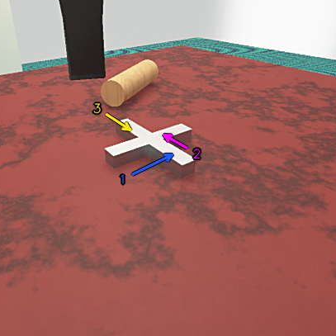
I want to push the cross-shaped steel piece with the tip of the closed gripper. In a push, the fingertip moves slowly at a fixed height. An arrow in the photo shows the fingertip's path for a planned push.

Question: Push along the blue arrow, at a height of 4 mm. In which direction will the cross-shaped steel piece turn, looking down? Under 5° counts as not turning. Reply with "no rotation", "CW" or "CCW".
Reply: CCW
